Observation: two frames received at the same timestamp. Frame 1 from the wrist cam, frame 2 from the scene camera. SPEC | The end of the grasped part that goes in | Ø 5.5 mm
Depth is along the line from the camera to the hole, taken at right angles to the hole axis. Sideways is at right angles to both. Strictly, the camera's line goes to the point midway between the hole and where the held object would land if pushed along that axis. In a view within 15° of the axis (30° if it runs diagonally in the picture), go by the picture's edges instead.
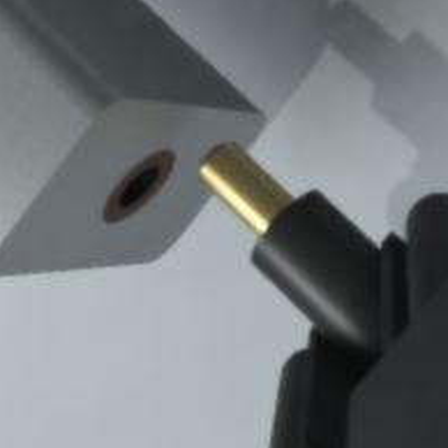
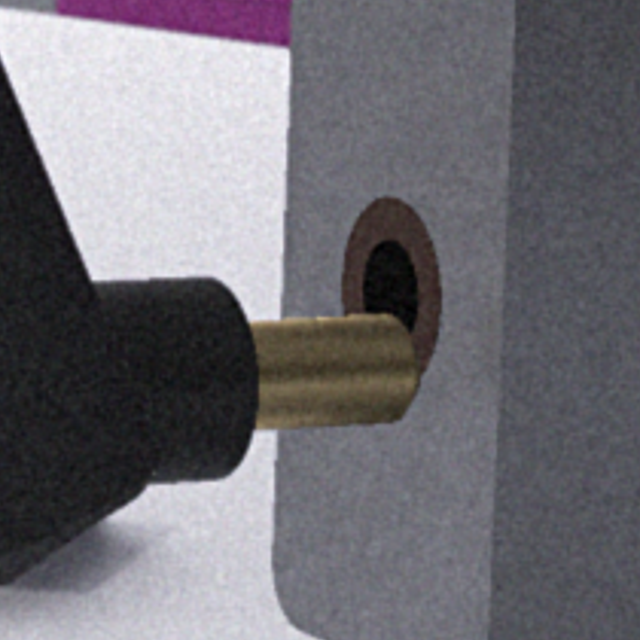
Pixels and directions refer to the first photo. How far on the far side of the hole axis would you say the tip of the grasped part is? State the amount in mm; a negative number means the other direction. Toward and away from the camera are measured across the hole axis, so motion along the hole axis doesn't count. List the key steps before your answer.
The first photo: tip at [212, 156], hole at [139, 186]
The second photo: tip at [401, 368], hole at [390, 294]
Let g be the gap along the axis, d the offset away from the first photo's camera, and s the offset downward in the first photo
s ≈ -7.7 mm
In the first photo it looks 3.3 mm out along the axis: 0.93 g + 0.36 d + 0.01 s = 3.3
In the second photo it looks 3.8 mm across the axis (down is positive): 0.89 d - 0.46 s = 3.8
Solving: g = 3.5 mm, d = 0.3 mm
Answer: 0.3

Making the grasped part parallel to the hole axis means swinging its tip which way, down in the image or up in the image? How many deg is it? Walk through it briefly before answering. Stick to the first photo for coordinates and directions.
Tip at [212, 156]
20 mm back along its center line: [348, 287]
If it were straight, that would be at [348, 287]
The difference has a component of 0.0 px up in the image
At about 10.04 px/mm, that's 0.0 / 10.04 = 0.0 mm
Its tail end leans asin(0.0 / 20) = 0° that way
Answer: 0°

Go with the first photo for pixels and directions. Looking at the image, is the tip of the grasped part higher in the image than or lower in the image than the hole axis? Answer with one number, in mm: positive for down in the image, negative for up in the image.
-7.7
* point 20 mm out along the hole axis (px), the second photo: [47, 309]
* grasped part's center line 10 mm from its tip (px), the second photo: [227, 377]
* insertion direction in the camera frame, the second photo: [0.88, -0.03, 0.48]
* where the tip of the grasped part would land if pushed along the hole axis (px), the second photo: [460, 365]
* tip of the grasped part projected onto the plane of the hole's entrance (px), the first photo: [190, 135]

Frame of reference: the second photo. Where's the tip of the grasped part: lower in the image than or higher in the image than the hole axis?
lower

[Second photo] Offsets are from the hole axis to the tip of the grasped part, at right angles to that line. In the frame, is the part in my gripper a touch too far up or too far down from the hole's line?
down
